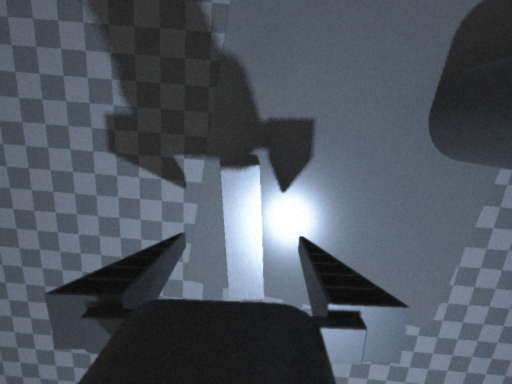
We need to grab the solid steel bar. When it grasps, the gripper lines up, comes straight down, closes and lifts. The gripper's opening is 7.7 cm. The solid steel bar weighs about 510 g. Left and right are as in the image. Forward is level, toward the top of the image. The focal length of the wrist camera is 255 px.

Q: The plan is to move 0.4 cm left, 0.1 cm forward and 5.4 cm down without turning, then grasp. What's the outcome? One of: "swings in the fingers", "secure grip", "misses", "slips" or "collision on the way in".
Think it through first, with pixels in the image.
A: Open fingertips: (198, 213) and (285, 216)
Their height above the table: 0.9 cm
Way in: clear.
The fingers overlap it by 0.7 cm from their tips.
Width at the pads: 3.2 cm
Once gripped, the pads press on it head-on.
Weight: about 510 g
Center of mass: (244, 233), 1.8 cm horizontally from the middle of where it's gripped
The pads can hold that.
Answer: secure grip

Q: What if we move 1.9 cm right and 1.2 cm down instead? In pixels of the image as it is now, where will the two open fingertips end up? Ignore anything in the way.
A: (216, 233) and (322, 236)

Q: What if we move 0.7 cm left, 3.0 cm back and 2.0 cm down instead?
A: (186, 264) and (284, 268)

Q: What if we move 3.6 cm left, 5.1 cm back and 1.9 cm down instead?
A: (153, 287) and (248, 291)

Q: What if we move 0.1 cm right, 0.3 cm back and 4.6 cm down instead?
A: (202, 220) and (292, 223)

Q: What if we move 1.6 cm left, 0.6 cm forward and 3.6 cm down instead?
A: (178, 214) and (272, 217)

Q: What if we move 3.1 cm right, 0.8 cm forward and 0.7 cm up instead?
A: (229, 234) and (349, 237)

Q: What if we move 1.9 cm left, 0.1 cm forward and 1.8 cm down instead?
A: (167, 228) and (269, 231)
